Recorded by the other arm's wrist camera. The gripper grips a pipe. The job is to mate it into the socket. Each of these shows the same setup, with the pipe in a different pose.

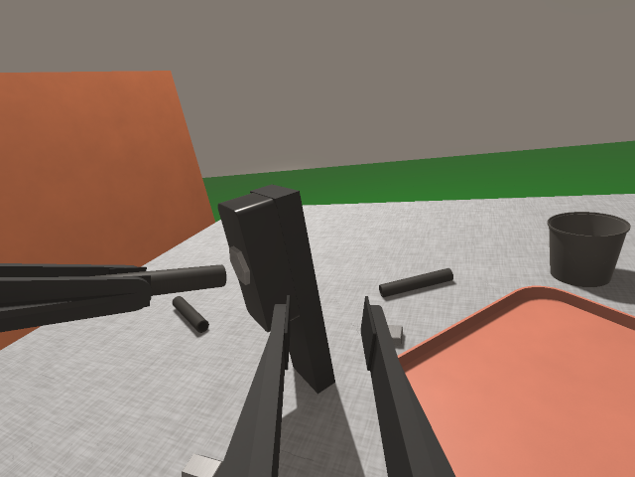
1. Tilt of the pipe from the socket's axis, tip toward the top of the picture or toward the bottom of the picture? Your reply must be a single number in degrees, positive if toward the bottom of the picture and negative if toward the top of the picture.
16

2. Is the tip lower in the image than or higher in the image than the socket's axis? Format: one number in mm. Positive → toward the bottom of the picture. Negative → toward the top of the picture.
2.1
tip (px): (222, 275)

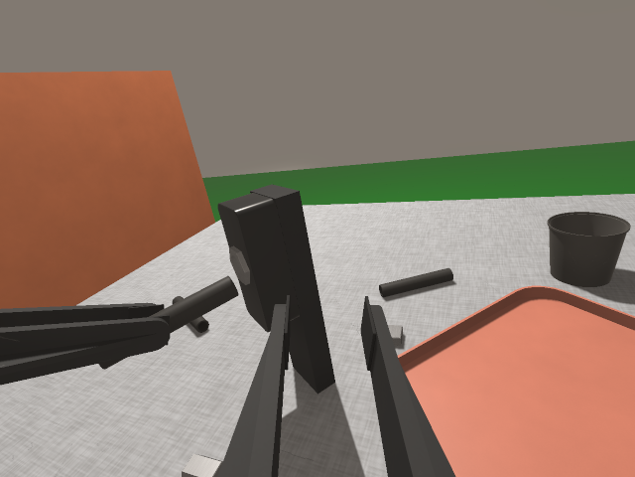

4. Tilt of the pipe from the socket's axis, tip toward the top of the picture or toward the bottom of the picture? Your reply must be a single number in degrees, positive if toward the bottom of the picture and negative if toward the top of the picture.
-5

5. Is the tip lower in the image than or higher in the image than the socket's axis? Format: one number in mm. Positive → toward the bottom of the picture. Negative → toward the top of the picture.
11.4
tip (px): (232, 285)

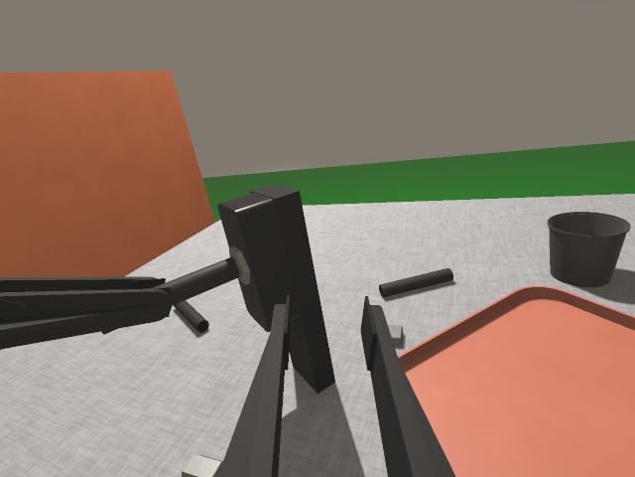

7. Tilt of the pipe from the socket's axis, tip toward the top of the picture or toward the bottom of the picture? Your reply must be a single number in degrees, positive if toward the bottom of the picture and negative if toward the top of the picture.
0

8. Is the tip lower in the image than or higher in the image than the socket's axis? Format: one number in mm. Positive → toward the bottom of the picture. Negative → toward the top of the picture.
0.0
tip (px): (234, 267)

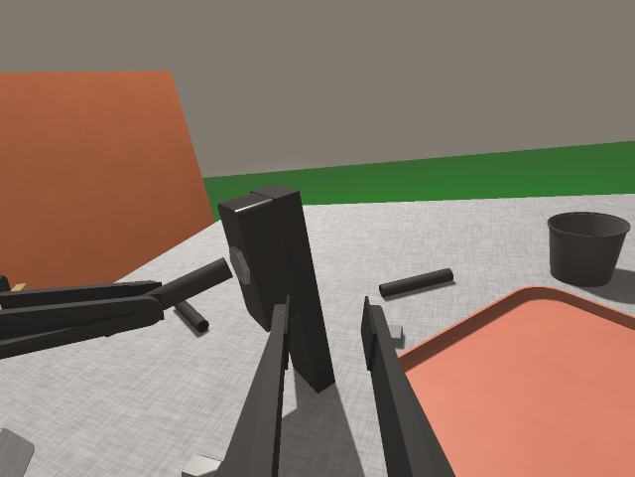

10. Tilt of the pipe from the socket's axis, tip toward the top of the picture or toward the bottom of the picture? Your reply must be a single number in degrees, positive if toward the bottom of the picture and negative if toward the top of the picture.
-4

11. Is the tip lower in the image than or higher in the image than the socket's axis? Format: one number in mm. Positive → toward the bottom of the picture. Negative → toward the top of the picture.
-1.9
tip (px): (228, 267)

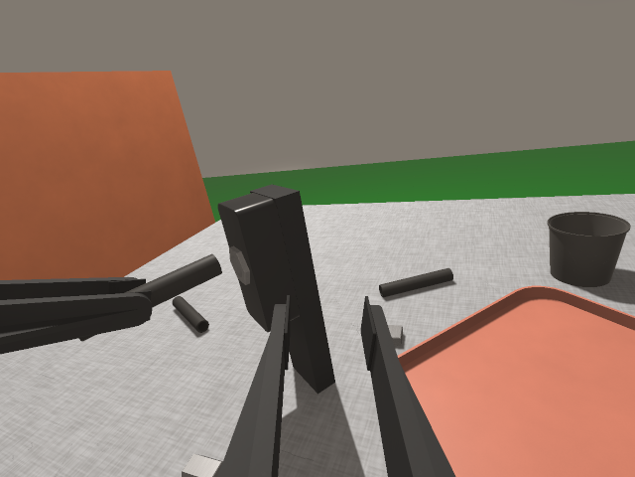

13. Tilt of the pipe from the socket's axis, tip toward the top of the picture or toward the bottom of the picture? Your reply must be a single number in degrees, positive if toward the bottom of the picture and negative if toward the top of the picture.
-4

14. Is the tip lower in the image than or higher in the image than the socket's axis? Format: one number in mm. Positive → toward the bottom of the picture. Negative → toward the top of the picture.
-7.0
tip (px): (216, 264)

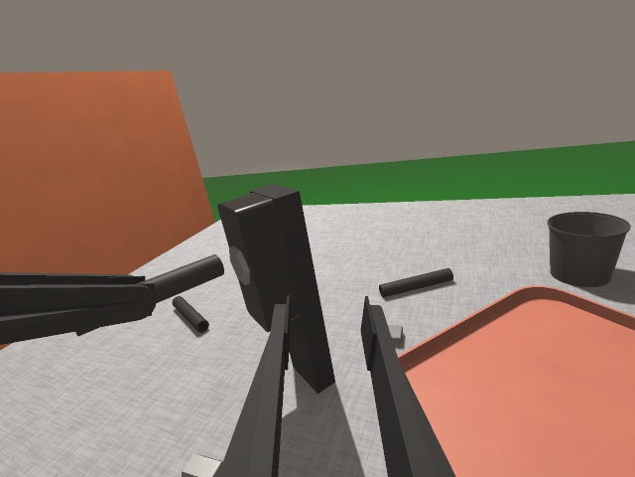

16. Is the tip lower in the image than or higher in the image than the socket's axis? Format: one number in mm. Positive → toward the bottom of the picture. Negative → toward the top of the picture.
-5.9
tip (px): (218, 264)

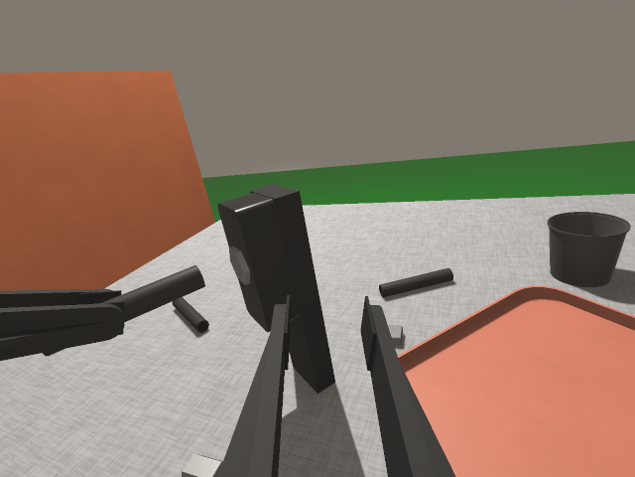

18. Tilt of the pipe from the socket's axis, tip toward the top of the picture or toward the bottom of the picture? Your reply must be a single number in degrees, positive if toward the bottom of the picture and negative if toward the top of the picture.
-1

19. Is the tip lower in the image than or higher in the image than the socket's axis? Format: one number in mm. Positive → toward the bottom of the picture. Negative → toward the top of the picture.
-3.4
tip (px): (199, 276)

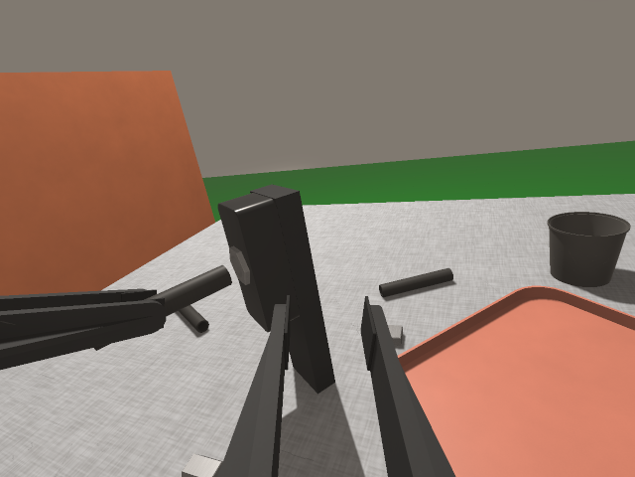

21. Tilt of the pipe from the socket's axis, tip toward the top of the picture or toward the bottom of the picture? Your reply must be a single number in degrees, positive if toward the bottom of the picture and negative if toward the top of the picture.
-3

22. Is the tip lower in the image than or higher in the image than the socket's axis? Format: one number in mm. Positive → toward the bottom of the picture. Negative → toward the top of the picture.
2.7
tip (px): (226, 275)
